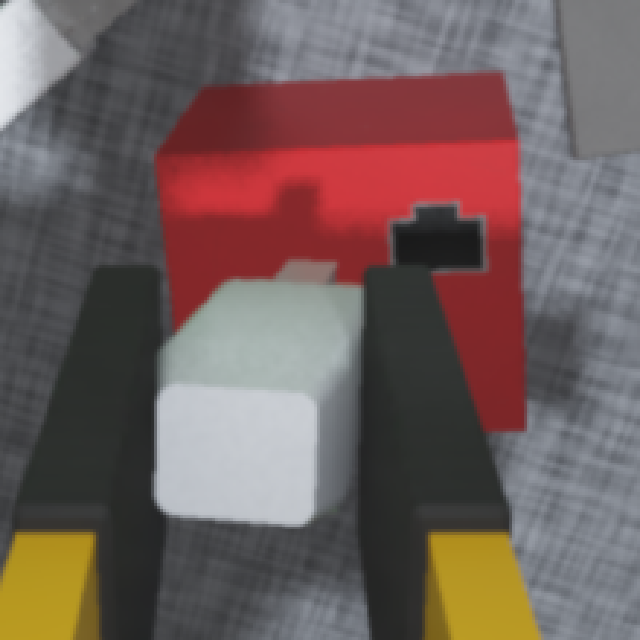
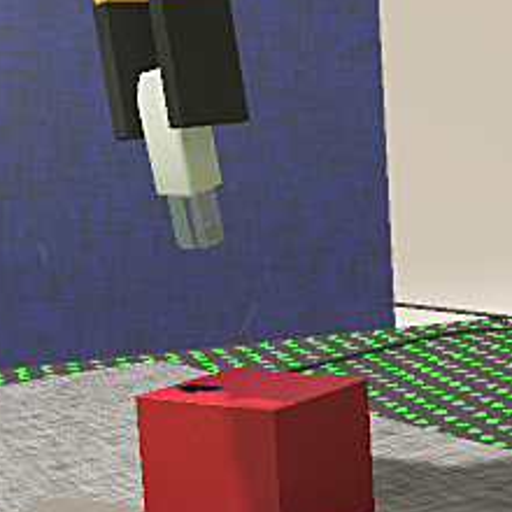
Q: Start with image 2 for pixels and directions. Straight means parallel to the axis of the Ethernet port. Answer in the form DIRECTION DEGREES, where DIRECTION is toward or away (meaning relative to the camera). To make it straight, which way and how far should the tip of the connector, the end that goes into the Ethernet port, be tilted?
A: toward 9
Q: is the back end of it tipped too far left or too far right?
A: left
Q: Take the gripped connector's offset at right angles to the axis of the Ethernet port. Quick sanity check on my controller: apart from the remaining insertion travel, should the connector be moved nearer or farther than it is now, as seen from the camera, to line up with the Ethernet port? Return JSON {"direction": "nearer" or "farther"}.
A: {"direction": "farther"}
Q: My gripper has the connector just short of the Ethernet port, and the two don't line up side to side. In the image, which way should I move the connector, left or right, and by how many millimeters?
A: Left, 3.4 mm
